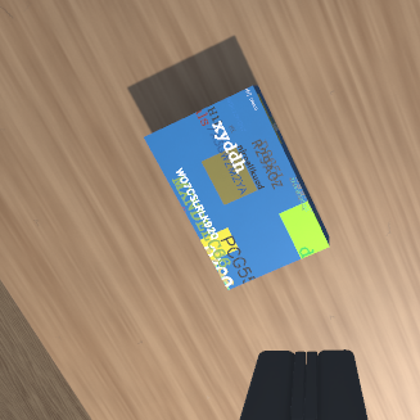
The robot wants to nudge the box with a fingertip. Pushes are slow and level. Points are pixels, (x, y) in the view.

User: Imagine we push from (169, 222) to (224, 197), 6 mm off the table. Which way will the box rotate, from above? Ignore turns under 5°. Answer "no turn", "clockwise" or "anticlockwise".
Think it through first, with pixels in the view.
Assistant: In the view, it goes mostly right.
The center of mass is at (242, 189).
The push's line passes through the center of mass.
Pushing right, through the center of mass, slides it with almost no turn.
Answer: no turn
